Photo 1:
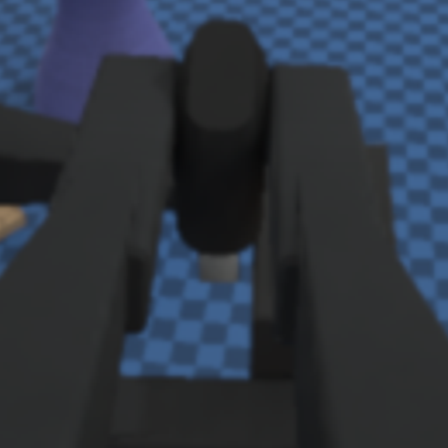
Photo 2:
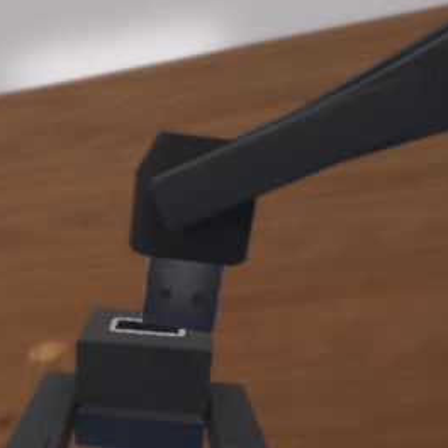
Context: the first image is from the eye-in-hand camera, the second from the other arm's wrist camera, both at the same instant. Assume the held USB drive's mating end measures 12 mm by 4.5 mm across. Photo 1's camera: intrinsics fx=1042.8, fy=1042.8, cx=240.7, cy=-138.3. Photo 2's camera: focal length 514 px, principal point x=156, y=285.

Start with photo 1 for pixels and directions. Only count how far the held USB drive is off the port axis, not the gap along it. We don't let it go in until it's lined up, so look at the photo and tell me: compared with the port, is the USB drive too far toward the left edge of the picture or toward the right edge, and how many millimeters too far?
Toward the left edge, 12 mm
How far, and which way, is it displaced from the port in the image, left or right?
12 mm left
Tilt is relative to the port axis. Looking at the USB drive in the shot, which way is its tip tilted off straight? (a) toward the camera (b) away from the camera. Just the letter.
b
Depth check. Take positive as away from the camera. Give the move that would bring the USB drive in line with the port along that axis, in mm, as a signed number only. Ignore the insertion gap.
+6
